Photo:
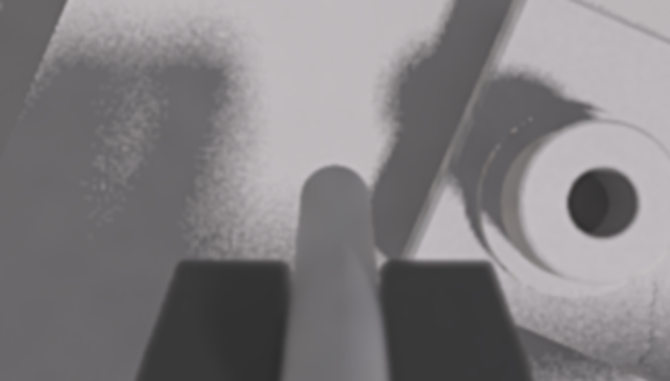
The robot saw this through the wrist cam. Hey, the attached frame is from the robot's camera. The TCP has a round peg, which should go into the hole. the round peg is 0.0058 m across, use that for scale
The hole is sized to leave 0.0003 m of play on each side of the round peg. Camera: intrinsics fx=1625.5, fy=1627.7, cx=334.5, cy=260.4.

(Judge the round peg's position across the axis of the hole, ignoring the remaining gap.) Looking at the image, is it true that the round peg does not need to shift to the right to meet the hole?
No

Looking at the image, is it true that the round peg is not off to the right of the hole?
Yes

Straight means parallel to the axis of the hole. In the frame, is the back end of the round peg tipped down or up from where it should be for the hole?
down

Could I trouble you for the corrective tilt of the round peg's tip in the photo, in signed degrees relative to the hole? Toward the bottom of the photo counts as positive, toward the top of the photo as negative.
+13°

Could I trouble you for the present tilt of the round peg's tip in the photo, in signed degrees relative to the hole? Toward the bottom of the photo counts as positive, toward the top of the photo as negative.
-13°
